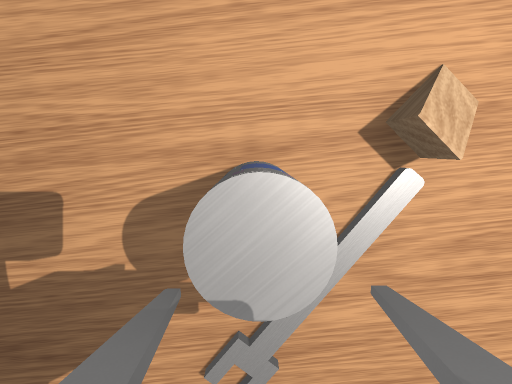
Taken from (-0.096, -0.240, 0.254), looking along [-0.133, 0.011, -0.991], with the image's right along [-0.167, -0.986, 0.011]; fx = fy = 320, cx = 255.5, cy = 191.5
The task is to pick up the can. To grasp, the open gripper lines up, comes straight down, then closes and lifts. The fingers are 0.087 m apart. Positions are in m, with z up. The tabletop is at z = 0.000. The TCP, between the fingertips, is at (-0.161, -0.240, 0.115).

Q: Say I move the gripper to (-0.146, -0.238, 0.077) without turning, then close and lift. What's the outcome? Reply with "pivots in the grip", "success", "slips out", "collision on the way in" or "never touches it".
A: success

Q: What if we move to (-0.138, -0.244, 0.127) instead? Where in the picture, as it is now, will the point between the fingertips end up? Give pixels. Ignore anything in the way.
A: (279, 249)

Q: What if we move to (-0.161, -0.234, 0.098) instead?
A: (263, 277)
